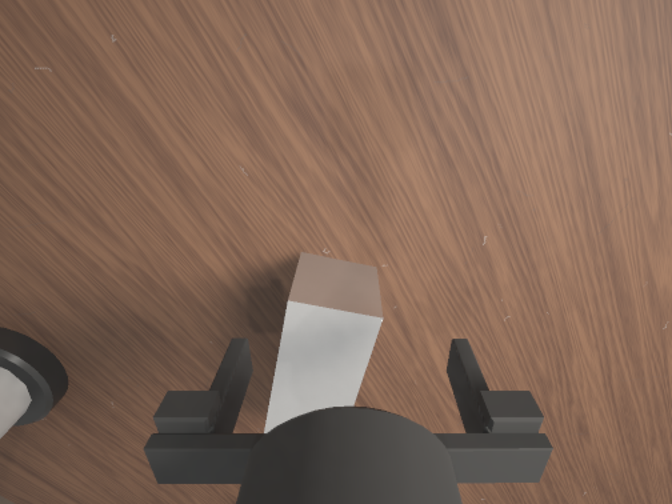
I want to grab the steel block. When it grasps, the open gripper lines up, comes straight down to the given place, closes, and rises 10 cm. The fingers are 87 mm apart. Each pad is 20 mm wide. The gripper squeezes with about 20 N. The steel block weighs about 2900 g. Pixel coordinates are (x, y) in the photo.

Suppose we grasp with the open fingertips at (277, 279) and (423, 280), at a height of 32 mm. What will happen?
It slips out as the fingers close.
